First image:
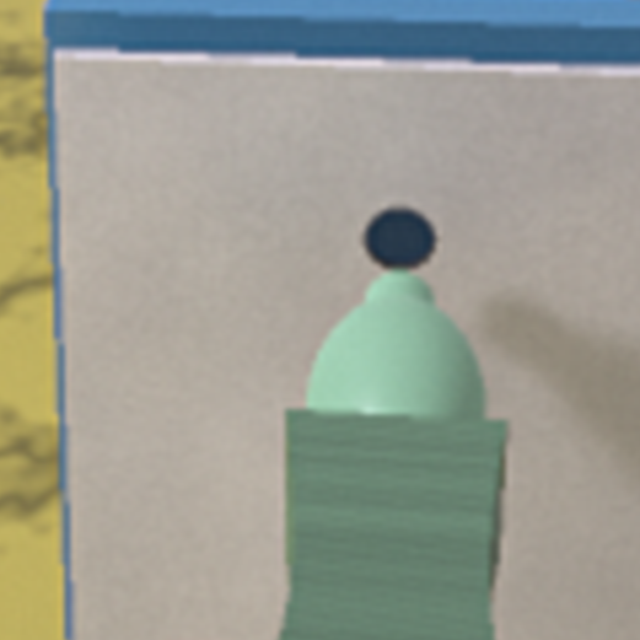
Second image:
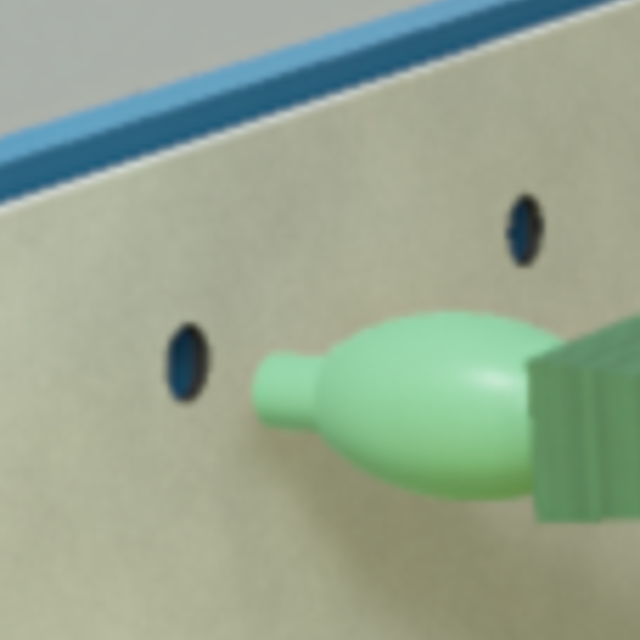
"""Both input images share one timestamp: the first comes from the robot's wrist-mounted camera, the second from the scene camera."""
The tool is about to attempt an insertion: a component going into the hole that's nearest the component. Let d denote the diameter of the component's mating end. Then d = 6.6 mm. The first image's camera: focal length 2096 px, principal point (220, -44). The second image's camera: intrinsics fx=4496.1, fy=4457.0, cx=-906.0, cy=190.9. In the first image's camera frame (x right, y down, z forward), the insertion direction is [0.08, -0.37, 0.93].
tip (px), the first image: (400, 300)
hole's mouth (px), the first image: (400, 239)
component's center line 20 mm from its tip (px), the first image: (396, 420)
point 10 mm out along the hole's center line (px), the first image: (400, 291)
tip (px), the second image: (273, 390)
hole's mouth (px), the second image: (187, 363)
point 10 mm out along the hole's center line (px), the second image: (289, 370)
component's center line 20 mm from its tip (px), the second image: (484, 408)
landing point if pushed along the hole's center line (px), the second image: (189, 384)
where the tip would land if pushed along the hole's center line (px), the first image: (400, 256)
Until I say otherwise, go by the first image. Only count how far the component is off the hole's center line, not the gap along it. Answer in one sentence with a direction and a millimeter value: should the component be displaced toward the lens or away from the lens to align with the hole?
It should be displaced 2 mm toward the lens.
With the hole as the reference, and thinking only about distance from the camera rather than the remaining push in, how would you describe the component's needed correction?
Closer to the camera
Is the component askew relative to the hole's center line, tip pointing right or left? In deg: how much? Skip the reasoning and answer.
1.3° right
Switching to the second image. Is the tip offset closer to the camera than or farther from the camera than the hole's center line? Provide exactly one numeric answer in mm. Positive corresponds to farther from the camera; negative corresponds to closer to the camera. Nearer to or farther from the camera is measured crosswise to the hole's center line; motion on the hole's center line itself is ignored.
1
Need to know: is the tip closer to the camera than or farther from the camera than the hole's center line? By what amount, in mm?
1 mm farther
